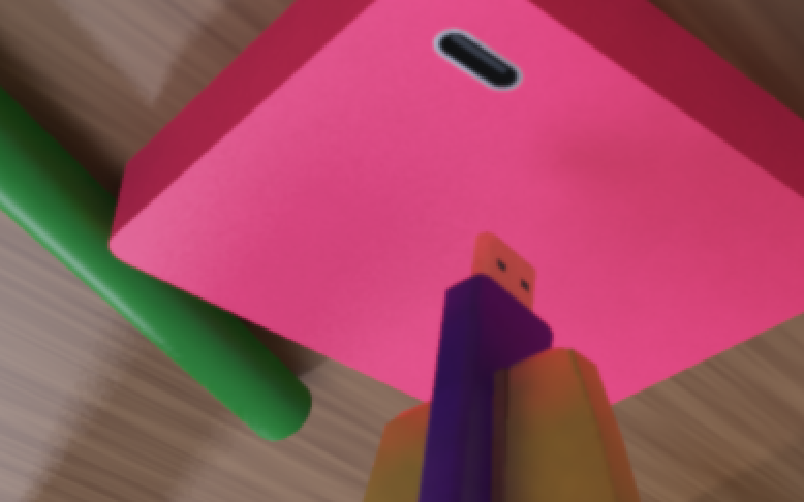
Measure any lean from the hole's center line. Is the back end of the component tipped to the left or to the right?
left

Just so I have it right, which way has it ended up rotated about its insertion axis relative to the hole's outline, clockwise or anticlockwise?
Clockwise

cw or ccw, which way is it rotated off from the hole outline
cw

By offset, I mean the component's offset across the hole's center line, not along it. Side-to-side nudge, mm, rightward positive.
-3.9 mm

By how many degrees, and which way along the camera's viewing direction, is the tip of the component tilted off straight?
4° away from the camera

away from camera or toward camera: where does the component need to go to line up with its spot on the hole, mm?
toward camera, 14.8 mm
